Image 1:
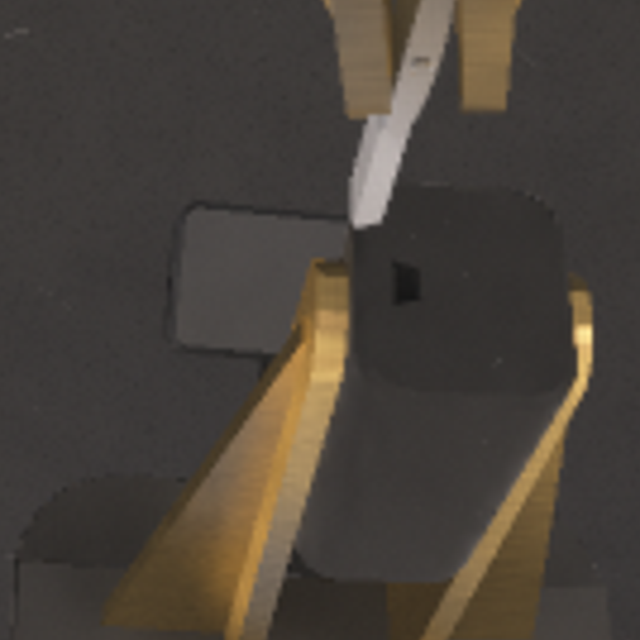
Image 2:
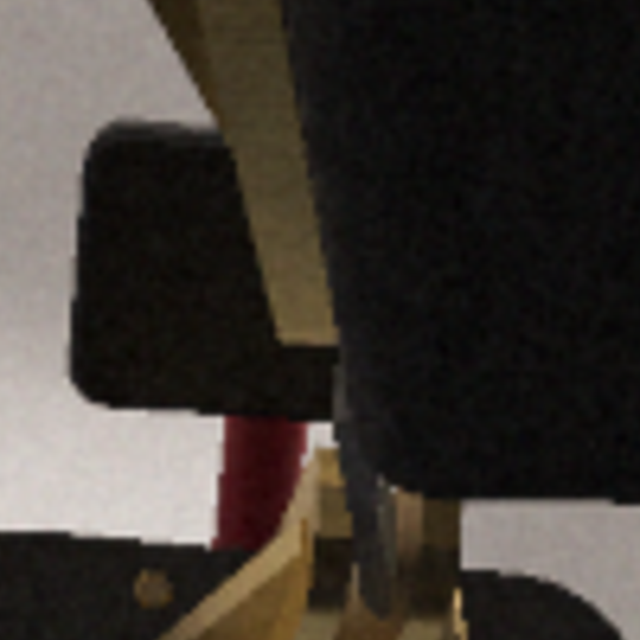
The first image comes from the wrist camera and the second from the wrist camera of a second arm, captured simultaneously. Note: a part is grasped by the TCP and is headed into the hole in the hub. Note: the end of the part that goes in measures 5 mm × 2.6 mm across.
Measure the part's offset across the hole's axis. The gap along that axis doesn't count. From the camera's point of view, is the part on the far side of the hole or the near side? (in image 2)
The far side
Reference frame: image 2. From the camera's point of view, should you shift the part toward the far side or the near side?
The near side
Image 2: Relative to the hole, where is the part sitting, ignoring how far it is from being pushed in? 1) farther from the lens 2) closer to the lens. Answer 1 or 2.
1
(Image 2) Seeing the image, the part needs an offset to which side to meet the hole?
The right
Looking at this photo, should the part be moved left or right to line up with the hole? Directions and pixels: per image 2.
It should be moved right.
